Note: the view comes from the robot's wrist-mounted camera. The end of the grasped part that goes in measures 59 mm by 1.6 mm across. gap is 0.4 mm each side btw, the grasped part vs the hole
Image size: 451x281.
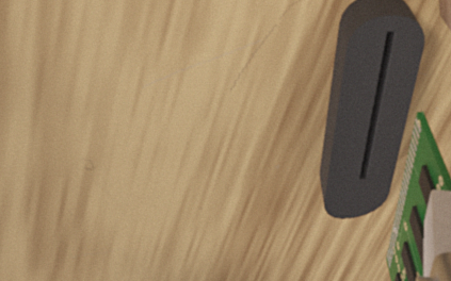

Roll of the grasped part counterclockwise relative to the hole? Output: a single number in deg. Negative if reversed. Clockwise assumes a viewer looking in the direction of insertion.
+3
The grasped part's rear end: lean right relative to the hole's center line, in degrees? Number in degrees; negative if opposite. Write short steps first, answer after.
Leading end at (402, 193)
10 mm back along its center line: (413, 231)
If it were straight, that would be at (413, 229)
The difference has a component of 1.0 px left
At about 4.31 px/mm, that's 1.0 / 4.31 = 0.2 mm
Its rear end leans asin(0.2 / 10) = 1° that way, so its leading end points right
Answer: -1
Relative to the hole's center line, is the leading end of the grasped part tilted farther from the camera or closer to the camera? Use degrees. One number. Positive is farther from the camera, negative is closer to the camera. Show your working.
If it were straight, the grasped part would be seen about 56° from end-on
It's seen about 59° from end-on
Its rear end leans 59 - 56 = 3° farther from the camera, so its leading end points closer to the camera
Answer: -3
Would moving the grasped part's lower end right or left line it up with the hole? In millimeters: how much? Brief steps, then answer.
Leading end at (402, 193), hole at (375, 112)
Gap along the axis ≈ 30.1 mm
Pushed straight in, it lands at (375, 112)
Its miss has a component of 0.4 px left
Scale that way ≈ 3.27 px/mm
Offset = 0.4 / 3.27 = 0.1 mm
Answer: right, 0.1 mm
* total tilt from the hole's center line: 3°
